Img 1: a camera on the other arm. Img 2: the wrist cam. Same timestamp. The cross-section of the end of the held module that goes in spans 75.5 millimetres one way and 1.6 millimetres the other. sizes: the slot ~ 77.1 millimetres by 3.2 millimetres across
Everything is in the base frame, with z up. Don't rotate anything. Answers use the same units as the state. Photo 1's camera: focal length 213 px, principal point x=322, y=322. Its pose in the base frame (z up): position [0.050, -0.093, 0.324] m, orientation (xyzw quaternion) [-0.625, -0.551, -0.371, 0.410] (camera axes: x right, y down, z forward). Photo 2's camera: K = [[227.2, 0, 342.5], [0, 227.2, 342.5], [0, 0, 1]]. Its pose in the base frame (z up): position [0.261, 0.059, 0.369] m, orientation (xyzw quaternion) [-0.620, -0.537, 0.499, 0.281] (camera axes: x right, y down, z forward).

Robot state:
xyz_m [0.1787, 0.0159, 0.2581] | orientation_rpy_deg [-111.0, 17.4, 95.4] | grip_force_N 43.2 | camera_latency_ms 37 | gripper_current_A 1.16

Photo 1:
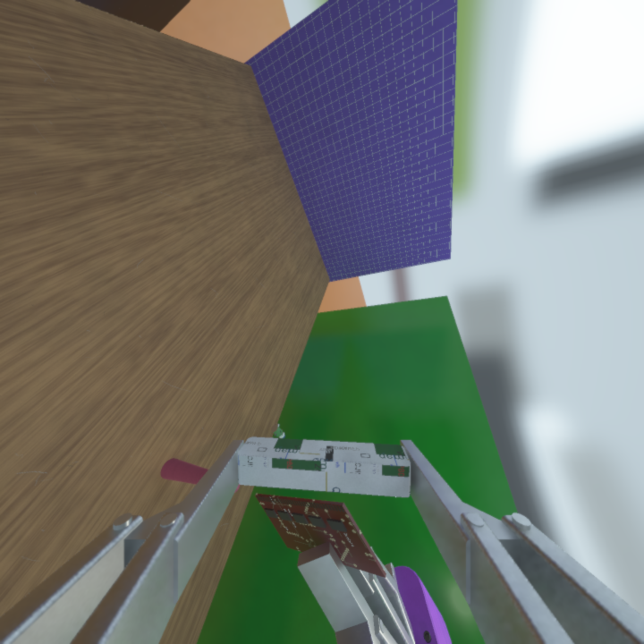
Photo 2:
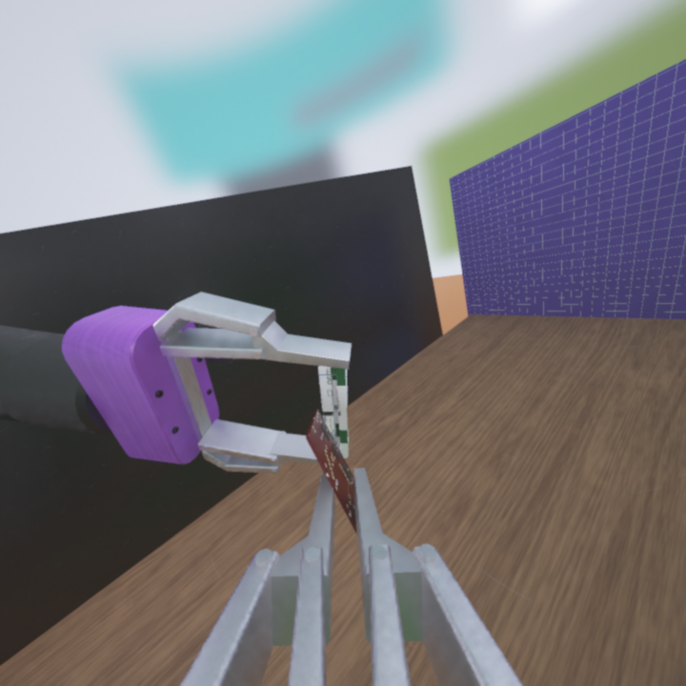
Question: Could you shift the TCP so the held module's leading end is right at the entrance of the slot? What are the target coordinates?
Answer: [0.1625, 0.0161, 0.2782]
